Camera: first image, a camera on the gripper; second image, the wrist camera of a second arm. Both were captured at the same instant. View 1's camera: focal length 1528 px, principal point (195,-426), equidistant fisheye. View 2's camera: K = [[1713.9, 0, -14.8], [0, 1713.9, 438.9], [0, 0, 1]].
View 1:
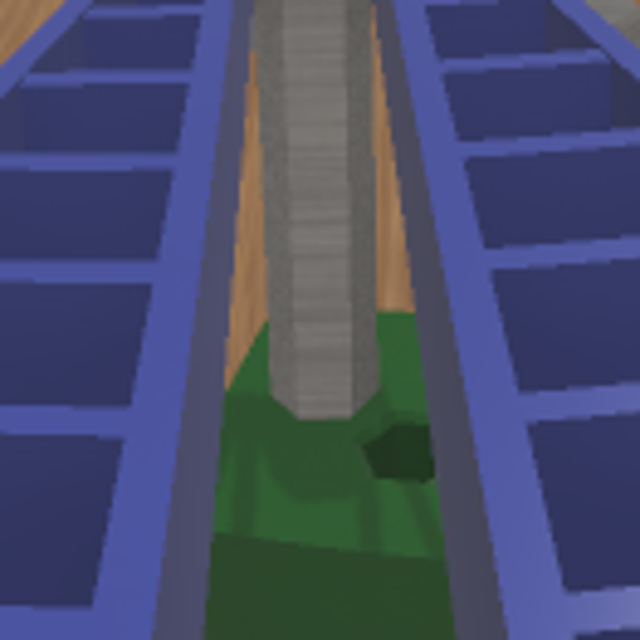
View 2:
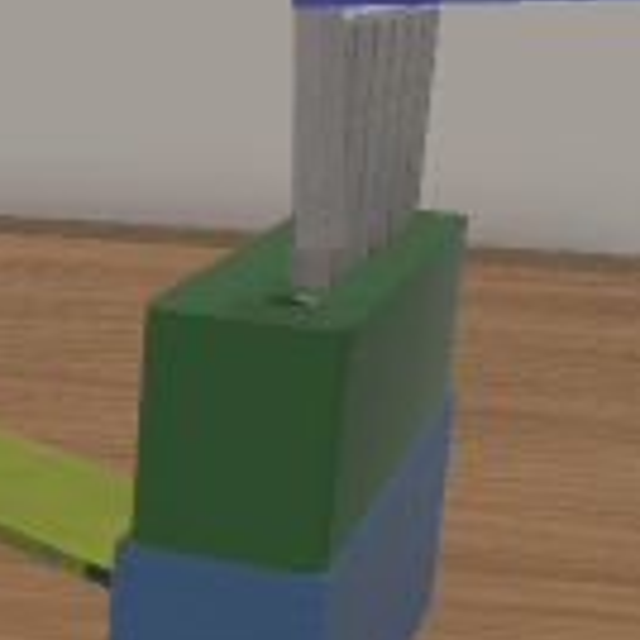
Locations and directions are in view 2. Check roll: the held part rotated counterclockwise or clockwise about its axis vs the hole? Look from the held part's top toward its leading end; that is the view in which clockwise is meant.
counterclockwise

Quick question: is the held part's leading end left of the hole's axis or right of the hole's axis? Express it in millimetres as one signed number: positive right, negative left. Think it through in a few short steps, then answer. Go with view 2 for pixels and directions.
Leading end at (318,251), hole at (288,299)
Gap along the axis ≈ 9.5 mm
Pushed straight in, it lands at (313,309)
Its miss has a component of 25.1 px right
Scale that way ≈ 6.28 px/mm
Offset = 25.1 / 6.28 = 4.0 mm
Answer: 4.0

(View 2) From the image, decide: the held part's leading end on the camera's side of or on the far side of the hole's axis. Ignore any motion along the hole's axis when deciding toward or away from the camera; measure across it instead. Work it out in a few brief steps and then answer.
View 2: leading end at (318,251), hole at (288,299)
View 1: leading end at (324,396), hole at (411,445)
Let g be the gap along the axis, d the offset away from view 2's camera, and s the offset to the right in view 2
s ≈ 4.0 mm
In view 2 it looks 8.0 mm out along the axis: 0.98 g + 0.21 d = 8.0
In view 1 it looks -6.6 mm across the axis (right is positive): 1.0 d - 0.07 s = -6.6
Solving: g = 9.5 mm, d = -6.3 mm
Answer: camera's side

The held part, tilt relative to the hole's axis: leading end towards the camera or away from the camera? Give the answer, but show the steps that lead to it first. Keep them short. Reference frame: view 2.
If it were straight, the held part would be seen about 80° from end-on
It's seen about 83° from end-on
Its top leans 83 - 80 = 3° away from the camera, so its leading end points towards the camera
Answer: towards
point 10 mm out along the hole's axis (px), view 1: (403,358)
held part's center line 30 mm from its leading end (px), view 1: (314,66)
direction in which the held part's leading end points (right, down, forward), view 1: [0.05, 1.00, 0.06]
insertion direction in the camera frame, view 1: [0.13, 0.98, 0.14]
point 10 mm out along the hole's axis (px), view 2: (294,239)
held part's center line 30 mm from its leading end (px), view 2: (318,56)
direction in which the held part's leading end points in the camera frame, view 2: [0.04, 0.97, 0.22]
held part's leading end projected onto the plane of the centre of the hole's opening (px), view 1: (334,478)

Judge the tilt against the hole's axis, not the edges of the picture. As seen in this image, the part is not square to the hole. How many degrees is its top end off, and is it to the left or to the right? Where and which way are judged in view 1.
4 degrees, to the right

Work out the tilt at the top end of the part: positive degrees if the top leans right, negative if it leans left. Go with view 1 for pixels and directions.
+4°
